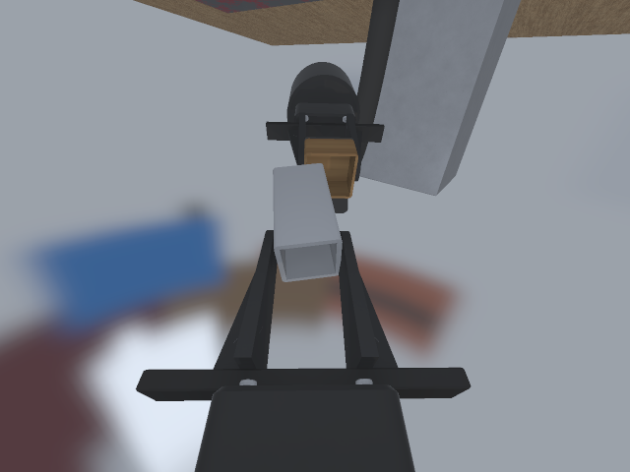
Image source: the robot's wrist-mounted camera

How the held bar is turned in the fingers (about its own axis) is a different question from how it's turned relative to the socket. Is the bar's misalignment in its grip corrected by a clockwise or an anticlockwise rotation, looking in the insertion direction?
Clockwise
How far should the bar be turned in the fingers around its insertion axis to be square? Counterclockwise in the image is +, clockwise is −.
-3.7°
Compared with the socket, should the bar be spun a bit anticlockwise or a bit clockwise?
clockwise
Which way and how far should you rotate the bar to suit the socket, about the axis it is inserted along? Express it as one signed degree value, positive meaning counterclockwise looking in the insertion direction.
-3.9°
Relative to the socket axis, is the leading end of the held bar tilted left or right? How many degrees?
Left, 6.0°
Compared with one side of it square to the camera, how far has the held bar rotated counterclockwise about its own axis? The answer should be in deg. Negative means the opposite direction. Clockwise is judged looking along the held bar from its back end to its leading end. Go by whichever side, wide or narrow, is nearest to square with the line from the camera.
-1.2
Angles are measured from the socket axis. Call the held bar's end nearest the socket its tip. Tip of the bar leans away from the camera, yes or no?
No
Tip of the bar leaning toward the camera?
Yes
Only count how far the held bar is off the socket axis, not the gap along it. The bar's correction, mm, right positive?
19.4 mm
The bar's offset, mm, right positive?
-19.4 mm
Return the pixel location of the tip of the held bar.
(299, 185)
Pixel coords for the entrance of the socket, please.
(329, 177)
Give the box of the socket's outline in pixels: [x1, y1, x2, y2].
[306, 155, 355, 196]
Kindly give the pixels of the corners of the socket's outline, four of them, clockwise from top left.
(306, 155), (355, 156), (349, 196), (306, 195)
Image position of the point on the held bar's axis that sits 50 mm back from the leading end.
(307, 247)
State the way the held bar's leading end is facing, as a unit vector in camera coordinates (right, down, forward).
[-0.12, -0.75, 0.65]
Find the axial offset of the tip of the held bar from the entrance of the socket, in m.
0.0113 m
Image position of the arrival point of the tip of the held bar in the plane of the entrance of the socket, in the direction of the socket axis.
(300, 176)
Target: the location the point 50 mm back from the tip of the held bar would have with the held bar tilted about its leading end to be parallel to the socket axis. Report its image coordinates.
(297, 244)
